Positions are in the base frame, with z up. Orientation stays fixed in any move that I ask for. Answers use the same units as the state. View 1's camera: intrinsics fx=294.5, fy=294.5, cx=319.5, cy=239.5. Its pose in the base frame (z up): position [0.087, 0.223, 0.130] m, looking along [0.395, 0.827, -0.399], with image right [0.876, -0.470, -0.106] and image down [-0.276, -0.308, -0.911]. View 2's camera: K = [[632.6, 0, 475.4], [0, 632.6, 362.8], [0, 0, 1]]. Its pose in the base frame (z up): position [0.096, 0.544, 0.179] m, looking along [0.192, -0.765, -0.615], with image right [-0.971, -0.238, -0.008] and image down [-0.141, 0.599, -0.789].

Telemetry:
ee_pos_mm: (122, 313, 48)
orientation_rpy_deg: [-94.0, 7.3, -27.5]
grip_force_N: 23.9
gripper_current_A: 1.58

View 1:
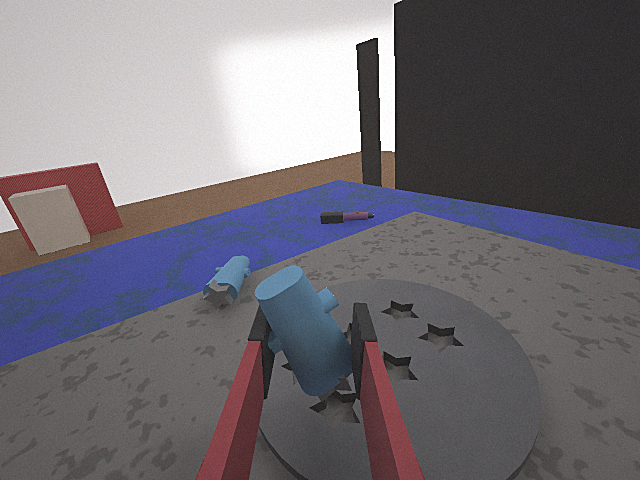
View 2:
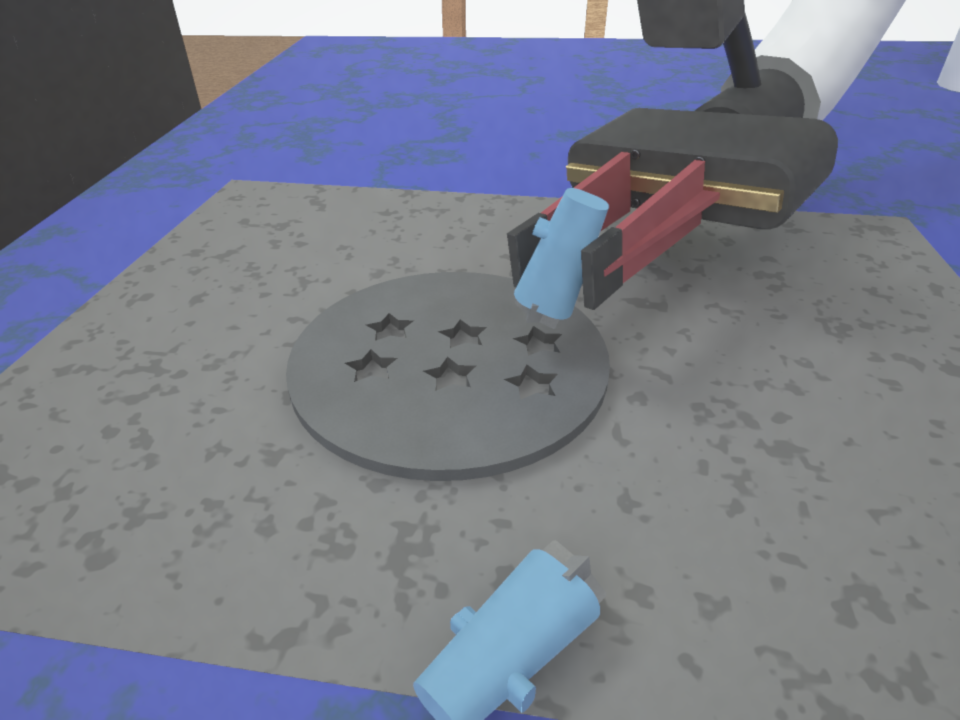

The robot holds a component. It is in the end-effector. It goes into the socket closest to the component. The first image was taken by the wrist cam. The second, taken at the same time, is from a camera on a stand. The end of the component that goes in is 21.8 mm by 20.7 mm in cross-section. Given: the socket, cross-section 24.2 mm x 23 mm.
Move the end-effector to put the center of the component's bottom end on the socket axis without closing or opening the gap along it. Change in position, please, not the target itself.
(-1, -2, 0)

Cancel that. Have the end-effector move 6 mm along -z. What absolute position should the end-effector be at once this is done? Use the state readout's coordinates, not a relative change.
(122, 313, 42)
